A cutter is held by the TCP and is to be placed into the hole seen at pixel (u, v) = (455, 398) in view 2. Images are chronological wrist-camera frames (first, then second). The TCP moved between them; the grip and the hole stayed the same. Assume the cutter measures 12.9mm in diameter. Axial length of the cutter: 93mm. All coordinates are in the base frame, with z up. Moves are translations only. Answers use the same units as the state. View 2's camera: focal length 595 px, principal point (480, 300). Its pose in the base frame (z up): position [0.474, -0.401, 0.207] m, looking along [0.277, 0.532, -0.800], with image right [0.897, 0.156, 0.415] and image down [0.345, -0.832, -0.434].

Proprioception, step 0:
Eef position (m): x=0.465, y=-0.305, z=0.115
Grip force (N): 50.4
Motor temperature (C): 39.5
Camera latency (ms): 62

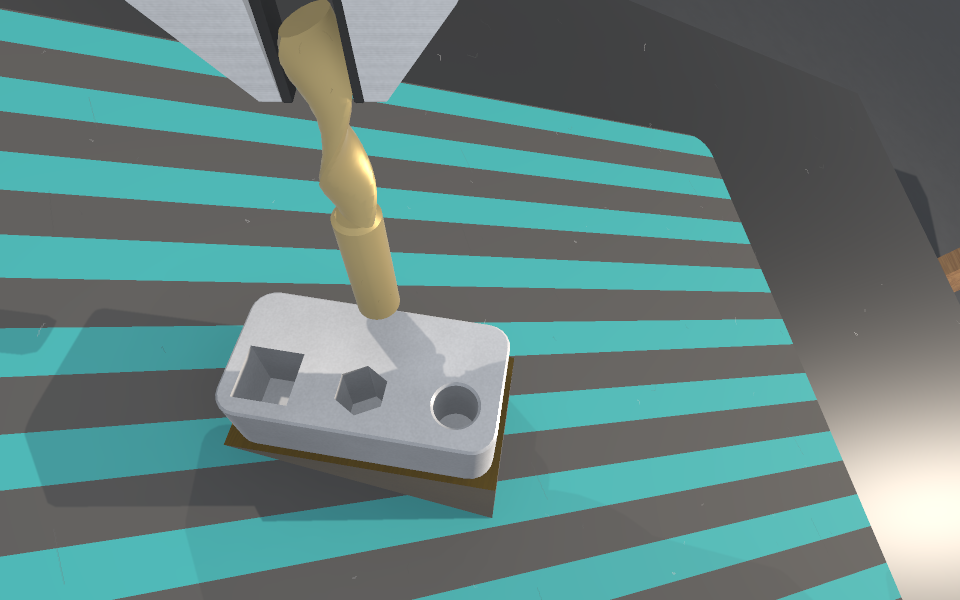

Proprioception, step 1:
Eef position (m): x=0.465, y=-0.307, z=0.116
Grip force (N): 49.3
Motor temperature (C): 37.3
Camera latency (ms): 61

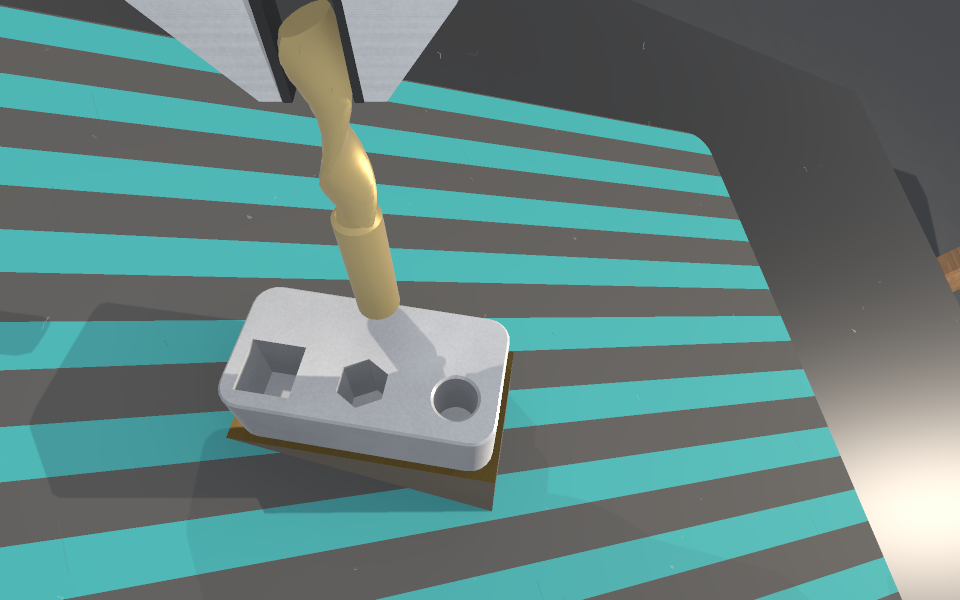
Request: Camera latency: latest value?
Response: 61 ms
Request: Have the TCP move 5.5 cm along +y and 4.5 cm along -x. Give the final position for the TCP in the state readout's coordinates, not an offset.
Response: x=0.420, y=-0.252, z=0.116
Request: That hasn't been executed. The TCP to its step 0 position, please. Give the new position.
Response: x=0.465, y=-0.305, z=0.115
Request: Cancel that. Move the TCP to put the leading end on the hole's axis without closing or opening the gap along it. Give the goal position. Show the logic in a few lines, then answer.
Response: Now at x=0.465, y=-0.307, z=0.116
Move by x=0.026, y=-0.023, z=0.011
x: 0.465 + 0.026 = 0.491
y: -0.307 - 0.023 = -0.330
z: 0.116 + 0.011 = 0.127
Answer: x=0.491, y=-0.330, z=0.127
